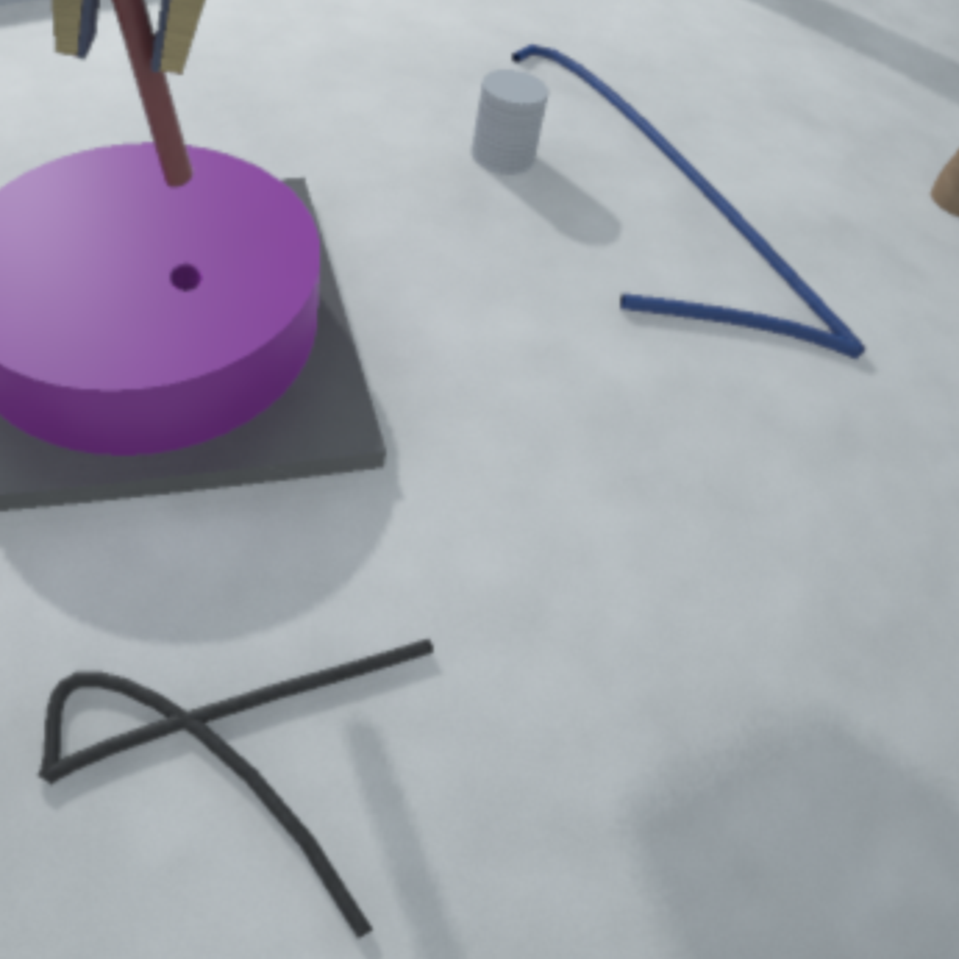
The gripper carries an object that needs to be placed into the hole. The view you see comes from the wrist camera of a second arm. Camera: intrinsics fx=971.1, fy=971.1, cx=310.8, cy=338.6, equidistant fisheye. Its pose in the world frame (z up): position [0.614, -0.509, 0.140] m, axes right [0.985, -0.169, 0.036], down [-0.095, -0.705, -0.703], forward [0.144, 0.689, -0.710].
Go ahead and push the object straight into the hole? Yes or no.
No. Swing the object's back end 11 deg to the right and 2 deg toward the viewer, pivoting on its tip. Turn it 12 deg anticlockwise, as seen from its back end. Shift the object 0.0049 m away from the viewer. Then push it straight in.
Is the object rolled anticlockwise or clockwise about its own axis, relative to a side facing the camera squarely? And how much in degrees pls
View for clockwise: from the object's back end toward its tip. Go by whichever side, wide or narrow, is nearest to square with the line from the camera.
Hard to tell from this view: somewhere between 31 deg clockwise and 3 deg clockwise. A closer look or another angle would help.
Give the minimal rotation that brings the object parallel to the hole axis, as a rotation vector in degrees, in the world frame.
[3, 11, 0]
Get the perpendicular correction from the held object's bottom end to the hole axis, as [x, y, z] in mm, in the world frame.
[0.2, 4.9, 0.0]
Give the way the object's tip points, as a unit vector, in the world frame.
[0.19, -0.05, -0.98]
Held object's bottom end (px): (179,176)
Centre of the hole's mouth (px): (185,276)
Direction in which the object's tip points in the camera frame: [0.16, 0.71, 0.69]
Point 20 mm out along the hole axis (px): (181,211)
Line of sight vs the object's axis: 58 deg
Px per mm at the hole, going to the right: 4.1
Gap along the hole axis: 0.0336 m
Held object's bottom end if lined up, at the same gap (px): (178,163)
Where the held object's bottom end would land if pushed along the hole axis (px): (186,290)
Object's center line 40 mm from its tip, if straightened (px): (170,10)
